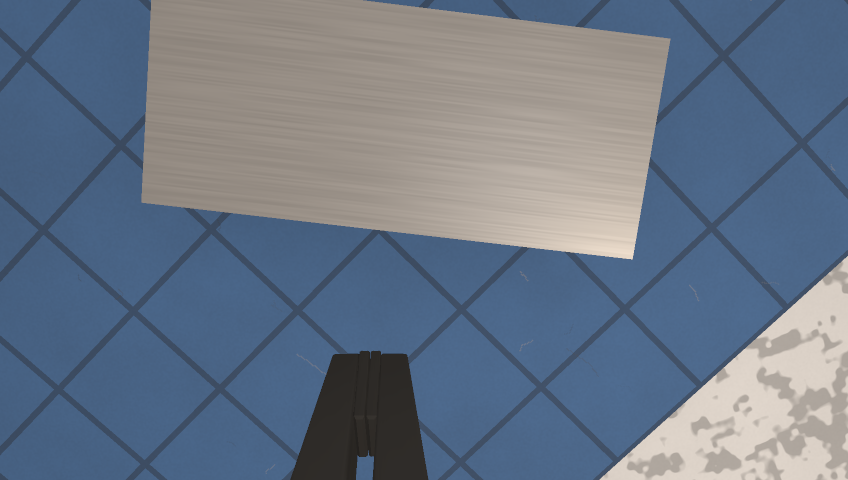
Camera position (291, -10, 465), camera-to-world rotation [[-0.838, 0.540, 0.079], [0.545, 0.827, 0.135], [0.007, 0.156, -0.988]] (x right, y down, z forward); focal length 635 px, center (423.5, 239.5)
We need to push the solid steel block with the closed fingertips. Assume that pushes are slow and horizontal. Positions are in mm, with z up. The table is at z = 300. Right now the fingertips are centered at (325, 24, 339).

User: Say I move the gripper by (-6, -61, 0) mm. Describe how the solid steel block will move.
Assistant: It slides, and turns clockwise by about 30° (seen from above).
